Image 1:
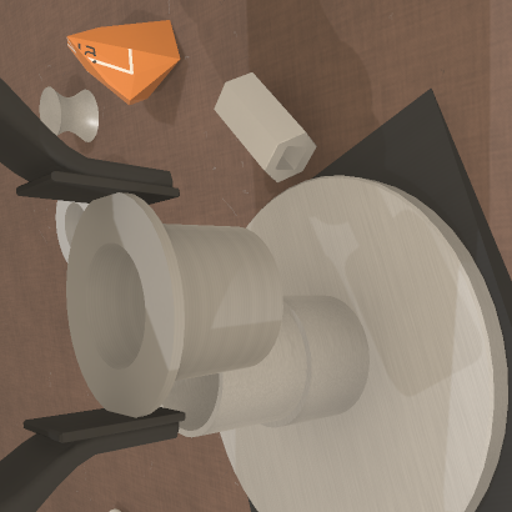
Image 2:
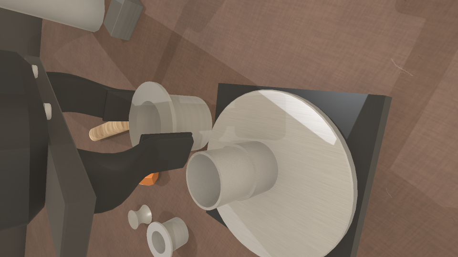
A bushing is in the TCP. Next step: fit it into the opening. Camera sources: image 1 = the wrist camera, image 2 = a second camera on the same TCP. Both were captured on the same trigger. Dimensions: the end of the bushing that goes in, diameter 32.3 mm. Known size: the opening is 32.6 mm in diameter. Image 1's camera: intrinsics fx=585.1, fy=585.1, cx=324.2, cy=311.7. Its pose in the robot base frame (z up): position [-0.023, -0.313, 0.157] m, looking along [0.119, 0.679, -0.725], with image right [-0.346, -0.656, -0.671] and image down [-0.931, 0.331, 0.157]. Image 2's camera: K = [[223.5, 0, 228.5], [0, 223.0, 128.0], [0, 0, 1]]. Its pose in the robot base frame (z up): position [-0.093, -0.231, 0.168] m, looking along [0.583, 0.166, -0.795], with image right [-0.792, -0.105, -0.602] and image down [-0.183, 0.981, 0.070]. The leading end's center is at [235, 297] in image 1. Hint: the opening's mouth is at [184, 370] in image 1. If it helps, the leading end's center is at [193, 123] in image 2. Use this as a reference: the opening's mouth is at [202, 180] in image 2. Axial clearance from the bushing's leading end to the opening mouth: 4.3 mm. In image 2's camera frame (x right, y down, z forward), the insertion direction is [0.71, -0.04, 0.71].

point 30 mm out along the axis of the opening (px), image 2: [157, 192]
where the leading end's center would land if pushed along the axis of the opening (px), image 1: [251, 297]
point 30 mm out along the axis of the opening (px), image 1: [72, 382]
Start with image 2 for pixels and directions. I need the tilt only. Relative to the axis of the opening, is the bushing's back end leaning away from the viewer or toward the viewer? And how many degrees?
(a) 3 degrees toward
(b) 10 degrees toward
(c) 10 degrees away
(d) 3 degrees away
a
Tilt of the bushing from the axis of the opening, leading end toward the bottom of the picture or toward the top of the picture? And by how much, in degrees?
1 degree up
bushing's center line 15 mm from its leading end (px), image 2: [172, 124]
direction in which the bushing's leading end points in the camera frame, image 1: [0.70, -0.07, 0.71]
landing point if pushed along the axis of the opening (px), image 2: [199, 123]
